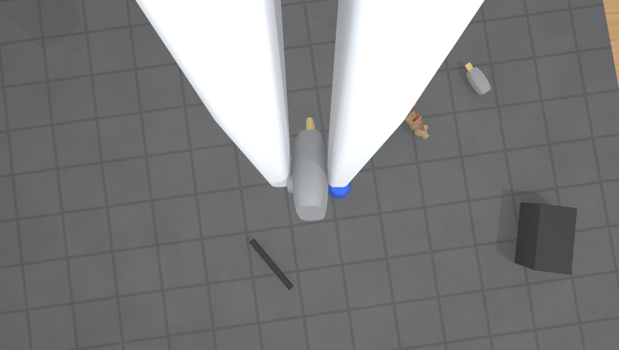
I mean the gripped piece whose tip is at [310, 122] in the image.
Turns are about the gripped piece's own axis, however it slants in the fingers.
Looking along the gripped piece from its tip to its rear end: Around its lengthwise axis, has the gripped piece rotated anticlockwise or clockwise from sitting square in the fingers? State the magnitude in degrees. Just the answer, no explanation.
clockwise, 11°
